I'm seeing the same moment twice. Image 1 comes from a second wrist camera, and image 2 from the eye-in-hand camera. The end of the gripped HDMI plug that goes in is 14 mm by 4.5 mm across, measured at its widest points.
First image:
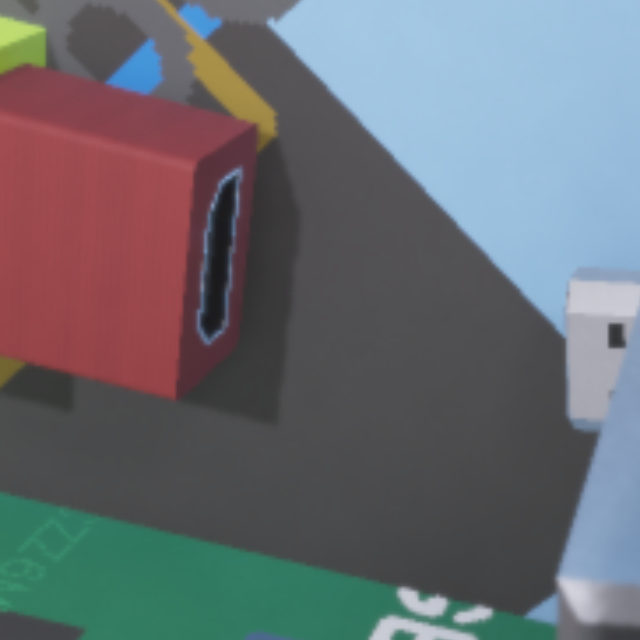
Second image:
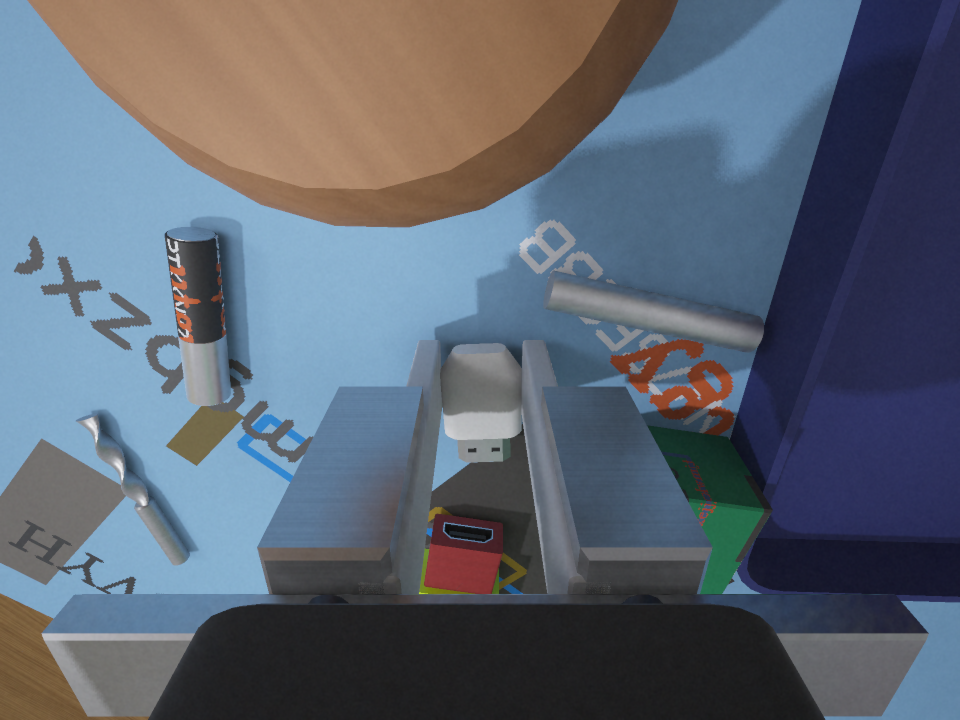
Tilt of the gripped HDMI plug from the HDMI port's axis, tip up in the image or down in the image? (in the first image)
Down
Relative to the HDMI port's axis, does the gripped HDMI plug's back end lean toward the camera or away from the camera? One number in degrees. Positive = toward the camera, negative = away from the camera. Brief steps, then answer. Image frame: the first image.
If it were straight, the gripped HDMI plug would be seen about 83° from end-on
It's seen about 78° from end-on
Its back end leans 83 - 78 = 5° toward the camera, so its tip points away from the camera
Final answer: 5
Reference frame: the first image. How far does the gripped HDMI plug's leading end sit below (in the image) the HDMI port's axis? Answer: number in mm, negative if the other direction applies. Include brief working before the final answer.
Tip at [571, 353], HDMI port at [217, 261]
Gap along the axis ≈ 30.1 mm
Pushed straight in, it lands at [217, 262]
Its miss has a component of 0.7 px down in the image
Scale that way ≈ 12.11 px/mm
Offset = 0.7 / 12.11 = 0.1 mm
Final answer: 0.1
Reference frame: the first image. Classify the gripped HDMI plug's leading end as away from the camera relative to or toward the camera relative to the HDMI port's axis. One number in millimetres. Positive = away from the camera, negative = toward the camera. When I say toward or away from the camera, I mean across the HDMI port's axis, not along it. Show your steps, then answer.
The first image: tip at [571, 353], HDMI port at [217, 261]
The second image: tip at [484, 457], HDMI port at [468, 533]
Let g be the gap along the axis, d the offset away from the first image's camera, and s the offset downward in the first image
s ≈ 0.1 mm
In the first image it looks 28.2 mm out along the axis: 0.94 g + 0.34 d = 28.2
In the second image it looks 20.0 mm out along the axis: 0.67 g + 0.7 d - 0.27 s = 20.0
Solving: g = 30.1 mm, d = -0.2 mm
Final answer: -0.2
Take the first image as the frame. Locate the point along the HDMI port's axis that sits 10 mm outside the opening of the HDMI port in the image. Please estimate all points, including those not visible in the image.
[336, 292]
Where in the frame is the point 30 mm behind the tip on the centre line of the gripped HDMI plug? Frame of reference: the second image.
[479, 360]
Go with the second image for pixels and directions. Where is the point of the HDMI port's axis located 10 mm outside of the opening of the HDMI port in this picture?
[473, 509]
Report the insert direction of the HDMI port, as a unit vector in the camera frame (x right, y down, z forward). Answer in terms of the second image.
[-0.16, 0.85, 0.50]
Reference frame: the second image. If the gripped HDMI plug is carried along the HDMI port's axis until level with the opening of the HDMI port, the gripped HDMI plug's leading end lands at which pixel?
[468, 533]
